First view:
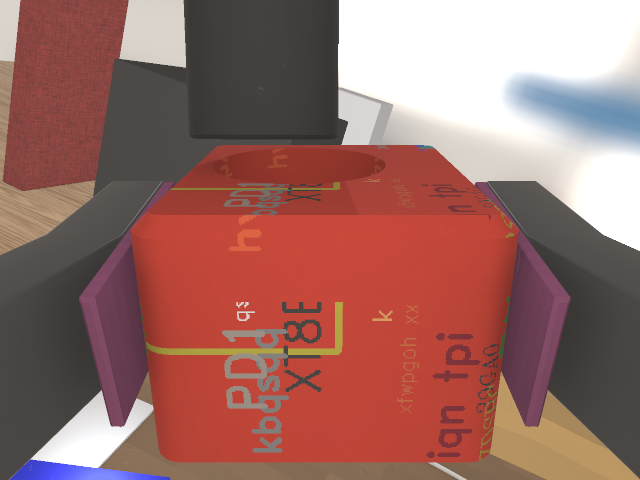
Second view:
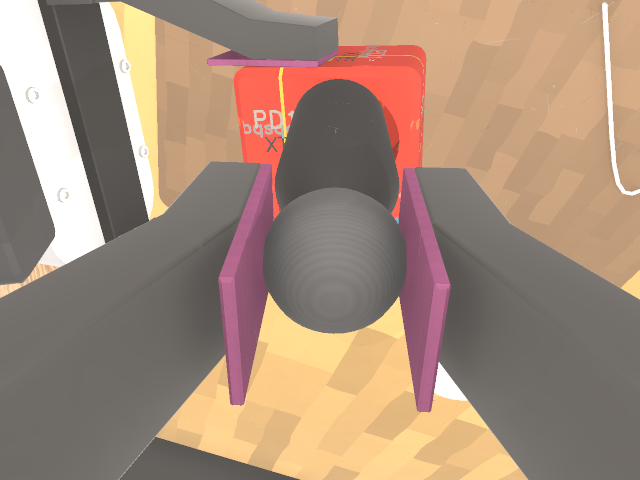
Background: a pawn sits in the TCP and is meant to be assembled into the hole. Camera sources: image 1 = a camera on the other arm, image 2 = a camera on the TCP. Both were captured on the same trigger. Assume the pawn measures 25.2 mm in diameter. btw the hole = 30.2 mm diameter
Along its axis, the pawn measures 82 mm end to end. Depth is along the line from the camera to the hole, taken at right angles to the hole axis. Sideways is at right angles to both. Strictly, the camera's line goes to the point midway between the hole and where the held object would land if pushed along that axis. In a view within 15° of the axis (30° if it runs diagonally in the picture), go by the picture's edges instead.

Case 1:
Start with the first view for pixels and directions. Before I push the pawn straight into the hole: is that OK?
Not yet. Swing the pawn's back end 10 degrees closer to the camera, pivoting on its leading end. Shift the pawn 6.0 mm right. Then push it straight in.
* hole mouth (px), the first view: [299, 163]
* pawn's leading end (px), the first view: [264, 138]
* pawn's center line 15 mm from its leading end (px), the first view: [263, 47]
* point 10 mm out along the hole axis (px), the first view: [298, 105]
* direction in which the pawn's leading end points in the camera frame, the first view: [0.00, 0.99, 0.16]
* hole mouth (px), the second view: [345, 141]
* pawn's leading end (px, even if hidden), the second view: [338, 125]
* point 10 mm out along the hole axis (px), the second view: [339, 153]
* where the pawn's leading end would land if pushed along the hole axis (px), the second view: [341, 120]
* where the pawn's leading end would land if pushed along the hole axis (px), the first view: [265, 164]
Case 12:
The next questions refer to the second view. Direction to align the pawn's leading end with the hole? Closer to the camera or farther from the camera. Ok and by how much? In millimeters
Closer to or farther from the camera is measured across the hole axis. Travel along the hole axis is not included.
4.6 mm farther
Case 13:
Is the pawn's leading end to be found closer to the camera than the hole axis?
yes
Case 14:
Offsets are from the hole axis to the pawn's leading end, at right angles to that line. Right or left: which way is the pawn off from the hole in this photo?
It's off to the left.
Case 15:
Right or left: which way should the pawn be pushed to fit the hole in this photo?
It should be pushed to the right.
